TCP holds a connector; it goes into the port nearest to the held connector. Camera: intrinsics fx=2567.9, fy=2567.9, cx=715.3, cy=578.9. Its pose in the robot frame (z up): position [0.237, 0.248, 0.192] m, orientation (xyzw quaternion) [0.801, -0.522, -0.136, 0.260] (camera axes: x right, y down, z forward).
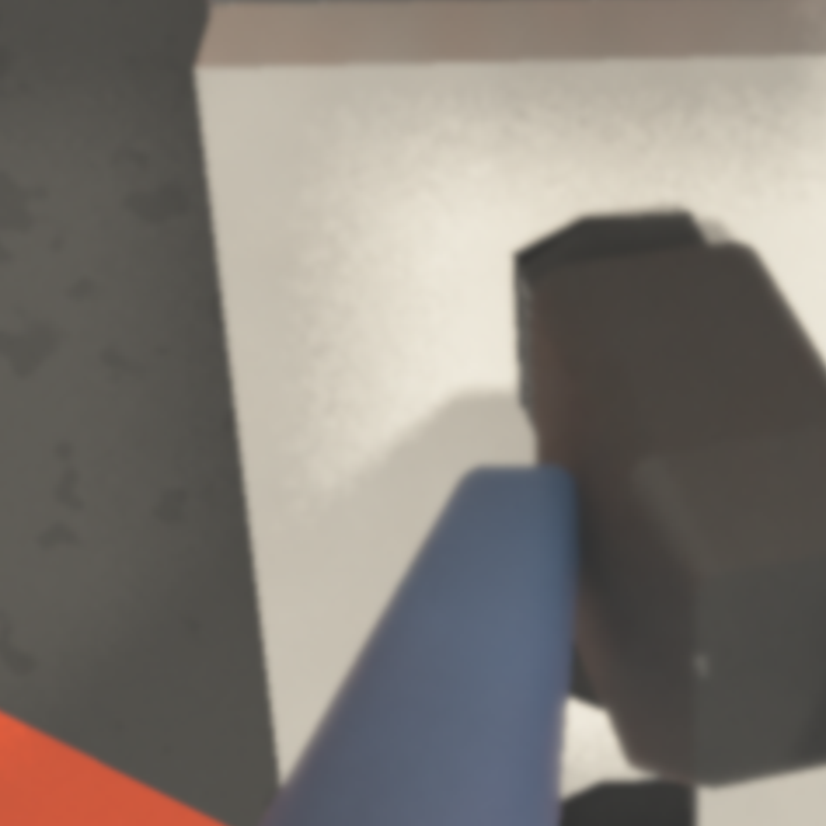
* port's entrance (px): (605, 329)
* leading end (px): (604, 327)
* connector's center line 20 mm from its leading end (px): (696, 507)
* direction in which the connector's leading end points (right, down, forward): [-0.30, -0.60, 0.75]
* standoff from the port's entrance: 5.1 mm
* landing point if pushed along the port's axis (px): (603, 290)

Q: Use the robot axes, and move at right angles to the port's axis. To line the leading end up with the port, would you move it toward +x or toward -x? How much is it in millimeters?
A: -x, 2.6 mm

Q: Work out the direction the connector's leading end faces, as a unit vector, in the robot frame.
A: [-0.03, 0.26, -0.97]

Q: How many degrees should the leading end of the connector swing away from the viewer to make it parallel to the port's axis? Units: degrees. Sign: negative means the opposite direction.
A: 5

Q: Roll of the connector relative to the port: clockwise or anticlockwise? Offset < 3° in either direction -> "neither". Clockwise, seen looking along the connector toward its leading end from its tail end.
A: neither

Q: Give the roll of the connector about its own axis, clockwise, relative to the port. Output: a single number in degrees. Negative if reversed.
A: 0

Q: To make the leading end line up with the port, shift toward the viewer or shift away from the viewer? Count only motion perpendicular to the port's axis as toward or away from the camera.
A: away

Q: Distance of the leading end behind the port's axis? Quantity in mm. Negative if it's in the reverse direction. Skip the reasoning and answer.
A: -2.9

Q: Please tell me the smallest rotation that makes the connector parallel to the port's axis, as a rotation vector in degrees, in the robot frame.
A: [-15, -2, 0]

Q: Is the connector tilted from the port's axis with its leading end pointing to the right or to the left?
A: left

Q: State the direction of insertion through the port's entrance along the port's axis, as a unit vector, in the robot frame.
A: [0.00, 0.00, -1.00]
